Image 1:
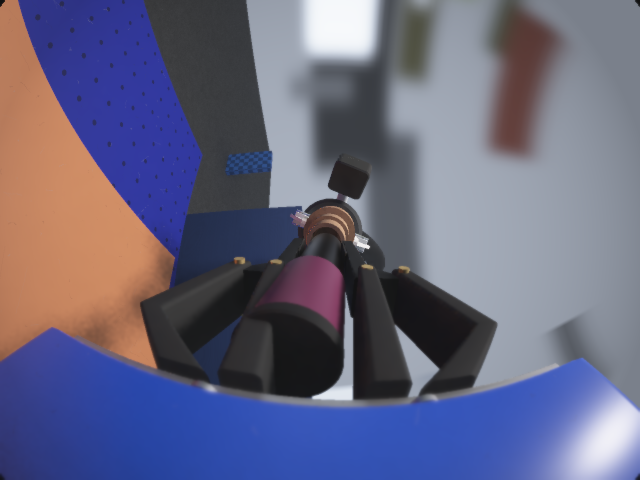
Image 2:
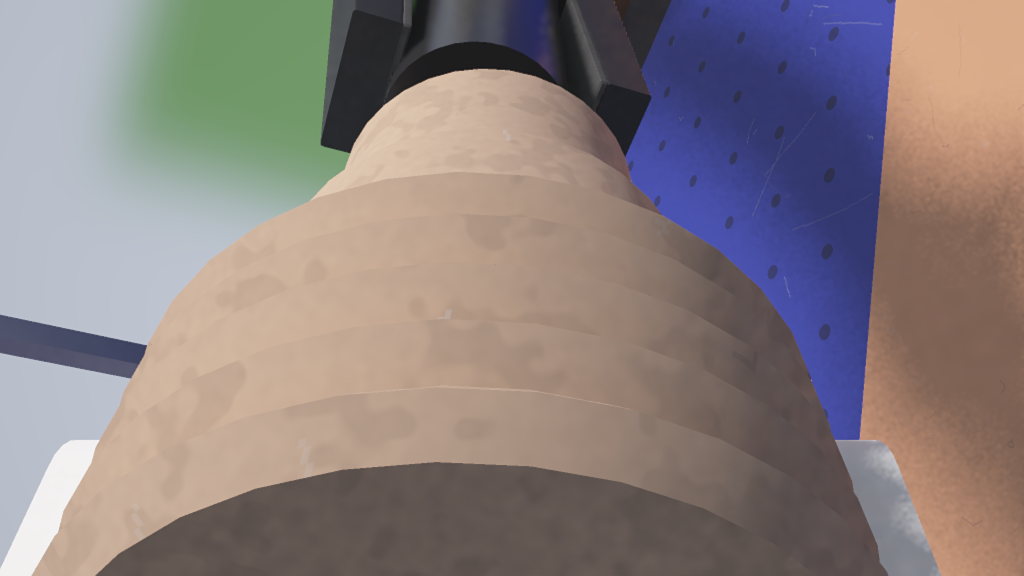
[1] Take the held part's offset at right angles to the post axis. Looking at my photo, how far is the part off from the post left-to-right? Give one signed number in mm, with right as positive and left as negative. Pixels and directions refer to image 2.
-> +1.6 mm
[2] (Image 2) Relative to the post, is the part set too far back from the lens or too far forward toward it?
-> Too far forward toward the lens, 0.8 mm.
